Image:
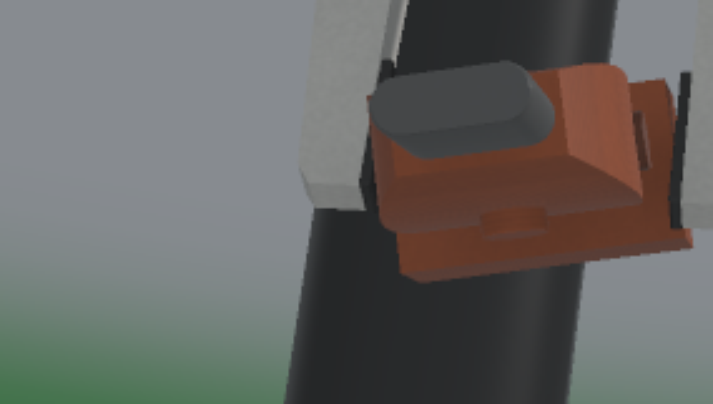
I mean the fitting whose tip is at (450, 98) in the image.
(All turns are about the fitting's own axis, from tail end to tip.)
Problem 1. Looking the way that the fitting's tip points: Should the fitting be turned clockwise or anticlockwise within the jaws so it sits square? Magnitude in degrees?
10° anticlockwise
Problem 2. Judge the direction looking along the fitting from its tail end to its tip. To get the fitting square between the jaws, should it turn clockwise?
No
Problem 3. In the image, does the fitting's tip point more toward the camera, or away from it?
Toward
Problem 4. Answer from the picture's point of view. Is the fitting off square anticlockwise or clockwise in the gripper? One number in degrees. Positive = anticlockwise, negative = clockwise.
10
